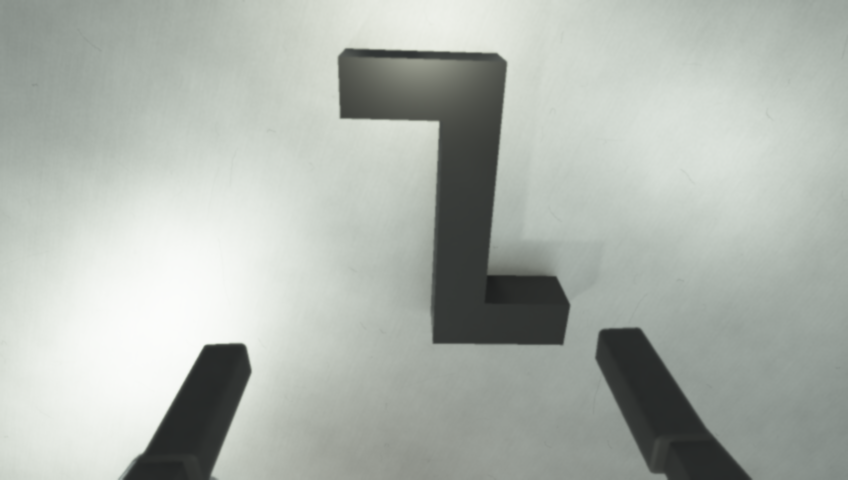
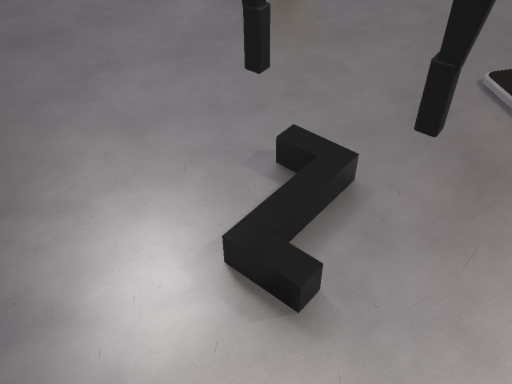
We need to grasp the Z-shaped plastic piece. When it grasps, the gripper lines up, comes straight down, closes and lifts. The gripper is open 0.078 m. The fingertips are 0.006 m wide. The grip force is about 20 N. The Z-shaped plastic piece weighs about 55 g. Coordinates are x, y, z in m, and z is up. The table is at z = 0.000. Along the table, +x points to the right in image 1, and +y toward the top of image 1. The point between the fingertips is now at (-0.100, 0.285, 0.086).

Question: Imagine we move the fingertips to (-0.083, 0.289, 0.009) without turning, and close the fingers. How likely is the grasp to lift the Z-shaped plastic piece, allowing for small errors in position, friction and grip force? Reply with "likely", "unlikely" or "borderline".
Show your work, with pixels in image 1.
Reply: Open fingertips: (355, 210) and (577, 202)
Their height above the table: 0.009 m
Way in: clear.
The fingers overlap it by 0.012 m from their tips.
Width at the pads: 0.017 m
Once gripped, the pads press on it head-on.
Weight: about 55 g
Center of mass: (462, 207), 0.000 m horizontally from the middle of where it's gripped
The pads can hold that.
Answer: likely

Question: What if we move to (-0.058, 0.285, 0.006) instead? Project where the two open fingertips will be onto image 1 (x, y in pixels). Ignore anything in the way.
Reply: (427, 215) and (644, 207)

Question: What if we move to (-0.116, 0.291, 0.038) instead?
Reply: (237, 241) and (497, 231)

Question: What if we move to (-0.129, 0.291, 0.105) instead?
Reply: (63, 399) and (478, 383)

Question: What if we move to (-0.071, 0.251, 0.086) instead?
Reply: (386, 463) and (691, 451)

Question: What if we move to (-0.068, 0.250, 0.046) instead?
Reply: (400, 366) and (641, 356)

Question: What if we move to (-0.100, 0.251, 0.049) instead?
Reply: (297, 369) and (544, 360)
